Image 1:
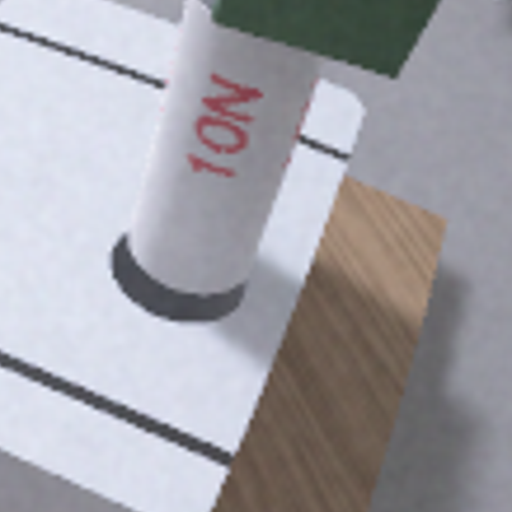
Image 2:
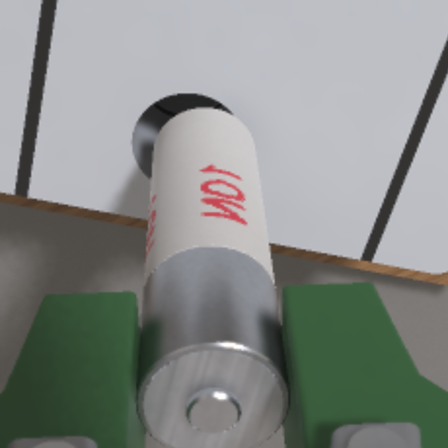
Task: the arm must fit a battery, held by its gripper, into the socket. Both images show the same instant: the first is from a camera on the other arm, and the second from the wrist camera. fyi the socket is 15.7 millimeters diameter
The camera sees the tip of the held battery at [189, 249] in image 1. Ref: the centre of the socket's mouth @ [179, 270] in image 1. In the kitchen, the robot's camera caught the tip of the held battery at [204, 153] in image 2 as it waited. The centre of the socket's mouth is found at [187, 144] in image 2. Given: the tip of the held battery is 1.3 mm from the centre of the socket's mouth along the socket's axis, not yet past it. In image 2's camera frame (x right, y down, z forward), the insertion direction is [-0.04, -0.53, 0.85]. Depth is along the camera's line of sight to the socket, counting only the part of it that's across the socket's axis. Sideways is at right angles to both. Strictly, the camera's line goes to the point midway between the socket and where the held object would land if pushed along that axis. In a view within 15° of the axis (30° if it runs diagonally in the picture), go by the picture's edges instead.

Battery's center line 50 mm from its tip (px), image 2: [213, 405]
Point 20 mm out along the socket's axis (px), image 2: [187, 219]
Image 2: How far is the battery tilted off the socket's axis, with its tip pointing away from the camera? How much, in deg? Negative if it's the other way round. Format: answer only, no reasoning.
0.0
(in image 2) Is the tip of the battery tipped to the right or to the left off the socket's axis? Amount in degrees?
0.0°
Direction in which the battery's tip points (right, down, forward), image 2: [-0.04, -0.53, 0.85]
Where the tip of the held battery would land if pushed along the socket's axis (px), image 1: [187, 257]
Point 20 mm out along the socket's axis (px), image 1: [221, 134]
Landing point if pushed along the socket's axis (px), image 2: [204, 148]
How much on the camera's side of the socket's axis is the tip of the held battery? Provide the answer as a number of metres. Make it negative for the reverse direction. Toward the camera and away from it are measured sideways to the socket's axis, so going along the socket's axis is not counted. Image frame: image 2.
-0.0007
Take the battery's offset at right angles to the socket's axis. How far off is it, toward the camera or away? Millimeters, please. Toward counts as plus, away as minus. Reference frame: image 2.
-0.7 mm
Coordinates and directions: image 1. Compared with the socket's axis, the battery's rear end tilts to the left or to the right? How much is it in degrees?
0.0°
